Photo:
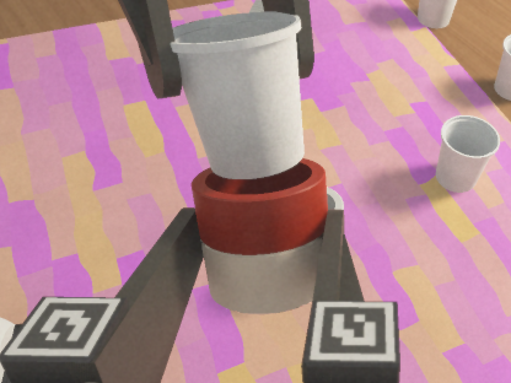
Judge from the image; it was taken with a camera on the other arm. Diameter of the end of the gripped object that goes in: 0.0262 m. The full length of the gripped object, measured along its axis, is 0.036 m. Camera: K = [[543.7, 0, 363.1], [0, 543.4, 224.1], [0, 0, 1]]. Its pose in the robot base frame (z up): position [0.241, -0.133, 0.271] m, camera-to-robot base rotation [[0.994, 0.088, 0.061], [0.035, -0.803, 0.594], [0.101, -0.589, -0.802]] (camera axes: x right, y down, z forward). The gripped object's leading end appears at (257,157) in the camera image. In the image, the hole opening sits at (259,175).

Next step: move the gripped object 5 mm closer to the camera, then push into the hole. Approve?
Not yet. Tilt the gripped object's rear end 4 deg right and 6 deg farther from the camera, pivoting on its leading end. Then make that move, and slide it straight in.
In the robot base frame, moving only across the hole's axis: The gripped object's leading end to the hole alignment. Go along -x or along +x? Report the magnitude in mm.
+x, 1 mm
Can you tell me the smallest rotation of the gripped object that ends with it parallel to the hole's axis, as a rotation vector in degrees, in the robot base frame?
[-7, 2, -2]
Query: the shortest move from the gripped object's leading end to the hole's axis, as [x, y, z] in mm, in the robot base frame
[0.7, -4.0, 2.3]
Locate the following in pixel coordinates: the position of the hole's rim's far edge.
(257,159)
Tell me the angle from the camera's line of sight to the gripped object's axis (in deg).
67 deg
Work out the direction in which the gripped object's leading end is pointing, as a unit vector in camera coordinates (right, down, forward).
[0.09, 0.85, 0.52]
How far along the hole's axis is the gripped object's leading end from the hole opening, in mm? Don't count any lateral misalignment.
4 mm
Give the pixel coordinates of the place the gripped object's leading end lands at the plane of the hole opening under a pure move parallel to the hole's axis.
(259,169)
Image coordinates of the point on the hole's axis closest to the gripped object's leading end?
(257,163)
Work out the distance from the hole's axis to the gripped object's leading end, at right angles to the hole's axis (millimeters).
5 mm
